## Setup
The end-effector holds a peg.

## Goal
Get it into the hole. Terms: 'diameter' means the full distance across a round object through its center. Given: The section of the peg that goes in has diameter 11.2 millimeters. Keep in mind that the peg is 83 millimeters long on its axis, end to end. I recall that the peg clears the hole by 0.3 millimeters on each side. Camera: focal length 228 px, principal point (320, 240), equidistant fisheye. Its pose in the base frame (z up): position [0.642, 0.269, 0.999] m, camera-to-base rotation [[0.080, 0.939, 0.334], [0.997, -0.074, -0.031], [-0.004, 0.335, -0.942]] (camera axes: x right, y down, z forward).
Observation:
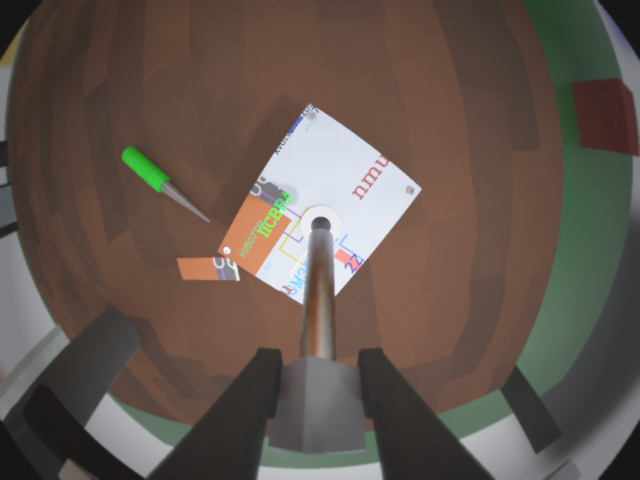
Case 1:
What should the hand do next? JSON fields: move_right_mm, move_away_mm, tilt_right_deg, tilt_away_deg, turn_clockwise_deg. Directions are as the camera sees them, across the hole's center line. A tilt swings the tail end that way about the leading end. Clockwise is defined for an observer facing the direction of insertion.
{"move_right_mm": -0.1, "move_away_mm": 2.9, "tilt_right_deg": 1, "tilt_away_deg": -20, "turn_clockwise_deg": 0}
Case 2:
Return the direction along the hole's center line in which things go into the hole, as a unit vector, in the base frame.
[0.00, 0.00, -1.00]
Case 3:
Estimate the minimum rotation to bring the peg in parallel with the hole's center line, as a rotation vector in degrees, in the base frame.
[-3, -20, 0]
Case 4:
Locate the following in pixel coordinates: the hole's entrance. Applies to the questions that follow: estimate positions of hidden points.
(320, 226)
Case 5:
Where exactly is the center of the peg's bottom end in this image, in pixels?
(321, 238)
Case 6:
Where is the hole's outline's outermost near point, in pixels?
(320, 216)
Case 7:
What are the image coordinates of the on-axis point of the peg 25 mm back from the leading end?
(319, 281)
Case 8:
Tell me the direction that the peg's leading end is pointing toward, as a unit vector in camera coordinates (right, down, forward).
[0.02, -0.64, 0.77]
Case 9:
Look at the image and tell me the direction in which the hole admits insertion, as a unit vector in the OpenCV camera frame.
[0.00, -0.34, 0.94]
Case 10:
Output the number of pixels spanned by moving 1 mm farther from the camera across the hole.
1.7
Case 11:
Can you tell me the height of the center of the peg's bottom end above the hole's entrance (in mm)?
29.9
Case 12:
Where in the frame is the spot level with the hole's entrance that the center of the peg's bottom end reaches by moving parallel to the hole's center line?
(321, 221)
